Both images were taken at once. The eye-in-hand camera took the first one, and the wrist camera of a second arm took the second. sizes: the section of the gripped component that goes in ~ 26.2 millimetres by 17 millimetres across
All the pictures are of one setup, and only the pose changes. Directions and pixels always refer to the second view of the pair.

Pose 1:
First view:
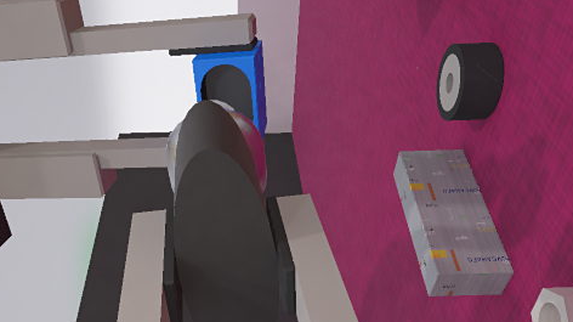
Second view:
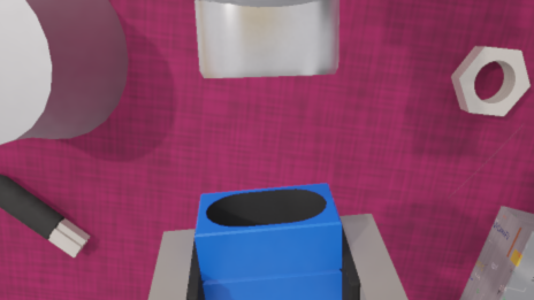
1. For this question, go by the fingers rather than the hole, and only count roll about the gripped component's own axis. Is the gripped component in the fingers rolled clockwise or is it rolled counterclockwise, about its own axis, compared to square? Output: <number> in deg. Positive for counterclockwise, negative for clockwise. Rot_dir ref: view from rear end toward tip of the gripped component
3
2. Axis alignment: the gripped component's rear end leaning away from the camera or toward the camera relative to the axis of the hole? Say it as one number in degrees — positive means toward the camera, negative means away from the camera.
-12

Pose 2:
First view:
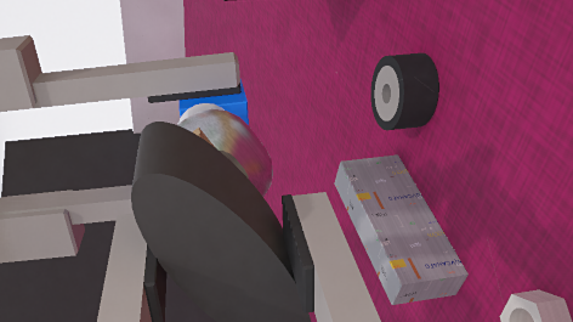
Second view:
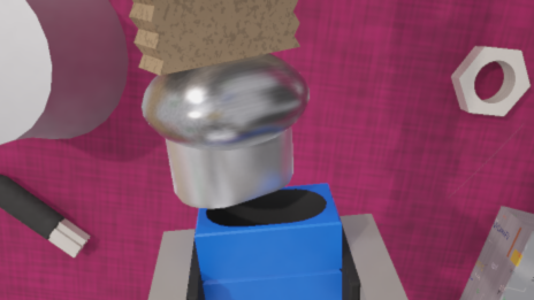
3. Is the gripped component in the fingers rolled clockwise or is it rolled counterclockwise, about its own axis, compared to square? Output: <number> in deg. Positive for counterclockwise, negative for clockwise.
32
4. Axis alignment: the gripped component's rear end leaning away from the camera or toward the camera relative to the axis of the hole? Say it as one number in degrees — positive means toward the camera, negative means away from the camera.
0

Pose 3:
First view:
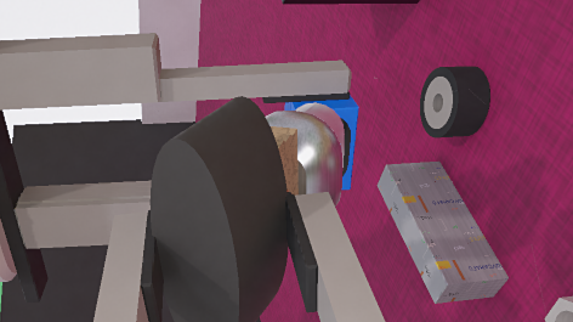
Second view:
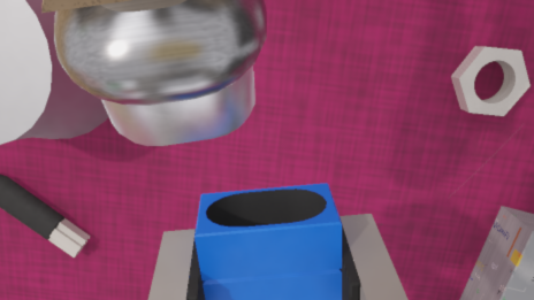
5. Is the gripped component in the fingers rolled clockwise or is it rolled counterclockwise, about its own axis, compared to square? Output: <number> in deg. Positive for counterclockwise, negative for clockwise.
0
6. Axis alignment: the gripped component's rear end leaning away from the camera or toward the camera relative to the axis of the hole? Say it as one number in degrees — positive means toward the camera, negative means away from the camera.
32
